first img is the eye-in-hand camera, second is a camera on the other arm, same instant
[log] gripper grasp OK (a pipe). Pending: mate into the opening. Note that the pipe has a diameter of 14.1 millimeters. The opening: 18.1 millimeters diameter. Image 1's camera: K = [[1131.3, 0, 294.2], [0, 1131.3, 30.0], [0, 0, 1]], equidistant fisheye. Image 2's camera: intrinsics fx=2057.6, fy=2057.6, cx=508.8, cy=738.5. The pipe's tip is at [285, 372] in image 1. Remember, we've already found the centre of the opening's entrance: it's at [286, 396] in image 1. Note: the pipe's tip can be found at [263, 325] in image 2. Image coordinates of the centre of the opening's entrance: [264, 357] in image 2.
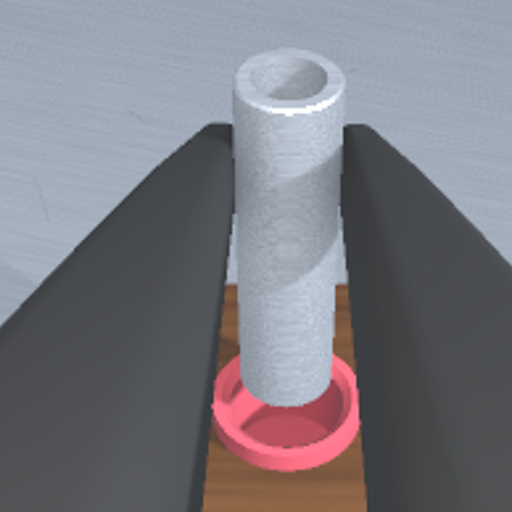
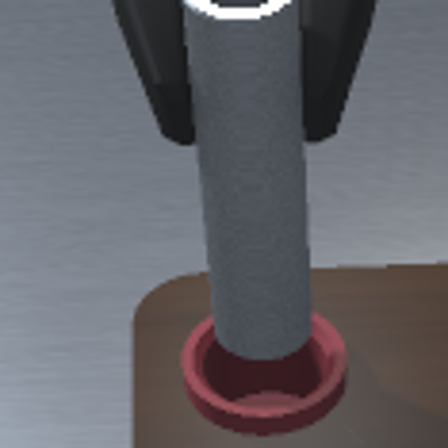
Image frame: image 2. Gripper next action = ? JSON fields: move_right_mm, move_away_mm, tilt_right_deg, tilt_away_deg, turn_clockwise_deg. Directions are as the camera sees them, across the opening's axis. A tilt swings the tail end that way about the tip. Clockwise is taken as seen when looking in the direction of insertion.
{"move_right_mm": -0.2, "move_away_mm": -0.1, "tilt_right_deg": 0, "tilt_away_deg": 0, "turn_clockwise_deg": 0}

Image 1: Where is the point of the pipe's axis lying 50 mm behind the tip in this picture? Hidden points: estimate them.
[288, 112]

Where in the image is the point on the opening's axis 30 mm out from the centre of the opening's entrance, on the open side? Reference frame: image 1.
[288, 261]

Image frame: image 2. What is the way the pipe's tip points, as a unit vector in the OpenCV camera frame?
[-0.04, 0.58, 0.81]

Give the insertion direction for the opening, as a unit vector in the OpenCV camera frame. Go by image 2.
[-0.04, 0.58, 0.81]

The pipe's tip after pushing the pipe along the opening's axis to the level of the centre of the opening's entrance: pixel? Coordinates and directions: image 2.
[265, 357]

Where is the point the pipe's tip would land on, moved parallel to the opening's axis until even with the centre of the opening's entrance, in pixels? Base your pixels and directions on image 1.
[285, 397]

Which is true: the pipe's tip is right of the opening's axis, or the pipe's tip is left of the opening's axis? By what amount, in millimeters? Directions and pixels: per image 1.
left, 0.2 mm
